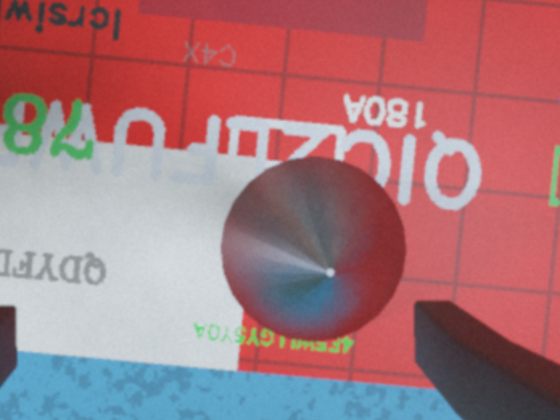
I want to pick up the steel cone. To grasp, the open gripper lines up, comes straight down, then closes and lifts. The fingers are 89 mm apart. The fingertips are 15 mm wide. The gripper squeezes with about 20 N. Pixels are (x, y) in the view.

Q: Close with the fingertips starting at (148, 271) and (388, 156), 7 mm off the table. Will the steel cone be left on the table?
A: Yes.
